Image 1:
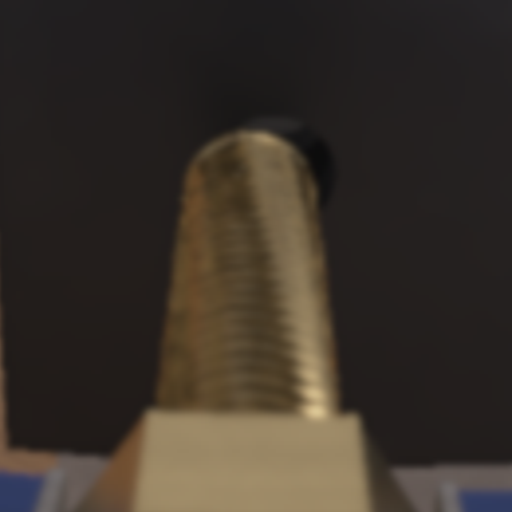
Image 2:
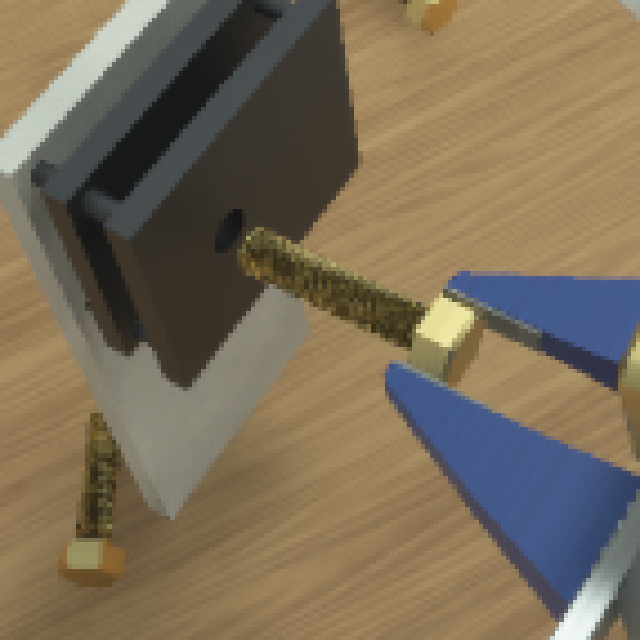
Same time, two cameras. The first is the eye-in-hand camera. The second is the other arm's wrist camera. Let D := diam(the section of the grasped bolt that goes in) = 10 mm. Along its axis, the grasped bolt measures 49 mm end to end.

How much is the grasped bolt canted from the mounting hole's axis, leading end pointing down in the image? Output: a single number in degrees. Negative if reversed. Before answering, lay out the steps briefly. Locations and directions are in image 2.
Leading end at (250, 247)
30 mm back along its center line: (380, 310)
If it were straight, that would be at (378, 312)
The difference has a component of 2.7 px up in the image
At about 5.18 px/mm, that's 2.7 / 5.18 = 0.5 mm
Its back end leans asin(0.5 / 30) = 1° that way, so its leading end points down in the image
Final answer: +1
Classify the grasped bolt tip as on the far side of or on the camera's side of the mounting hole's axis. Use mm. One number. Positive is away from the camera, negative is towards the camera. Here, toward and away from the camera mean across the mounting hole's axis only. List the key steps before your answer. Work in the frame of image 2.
Image 2: leading end at (250, 247), mounting hole at (229, 231)
Image 1: leading end at (248, 188), mounting hole at (273, 175)
Let g be the gap along the axis, d the offset away from image 2's camera, and s the offset downward in image 2
s ≈ 1.0 mm
In image 2 it looks 5.3 mm out along the axis: 0.91 g + 0.43 d = 5.3
In image 1 it looks 1.0 mm out along the axis: 0.41 g + 0.84 d + 0.35 s = 1.0
Solving: g = 7.1 mm, d = -2.7 mm
Final answer: -2.7
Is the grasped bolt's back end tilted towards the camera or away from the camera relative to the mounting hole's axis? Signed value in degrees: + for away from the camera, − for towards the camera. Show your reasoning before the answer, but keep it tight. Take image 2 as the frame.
If it were straight, the grasped bolt would be seen about 66° from end-on
It's seen about 66° from end-on
Its back end leans 66 - 66 = 0°
Final answer: 0
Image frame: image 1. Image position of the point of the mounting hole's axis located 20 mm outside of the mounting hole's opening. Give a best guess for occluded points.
(273, 293)
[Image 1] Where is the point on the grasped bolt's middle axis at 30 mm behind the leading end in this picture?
(247, 416)
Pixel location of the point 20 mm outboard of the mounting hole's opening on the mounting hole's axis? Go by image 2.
(311, 273)
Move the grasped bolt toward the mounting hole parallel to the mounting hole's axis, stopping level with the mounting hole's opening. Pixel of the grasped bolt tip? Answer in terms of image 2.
(222, 233)
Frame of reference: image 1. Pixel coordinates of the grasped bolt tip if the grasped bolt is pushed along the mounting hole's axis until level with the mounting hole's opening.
(250, 153)
